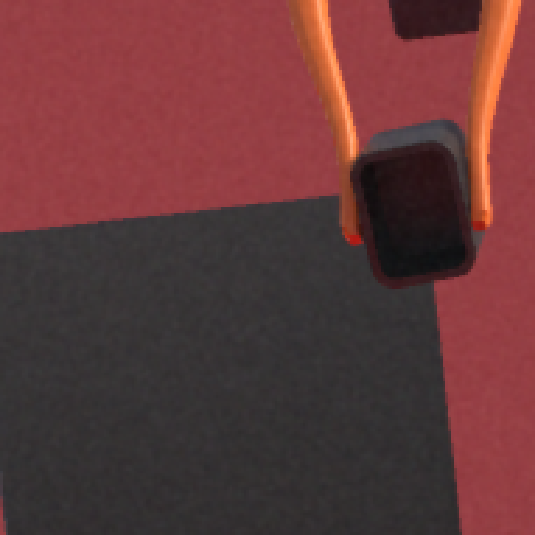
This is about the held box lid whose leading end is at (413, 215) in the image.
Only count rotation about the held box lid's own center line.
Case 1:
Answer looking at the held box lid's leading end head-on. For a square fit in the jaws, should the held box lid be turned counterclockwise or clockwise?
Clockwise
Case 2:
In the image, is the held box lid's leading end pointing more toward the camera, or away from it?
Toward
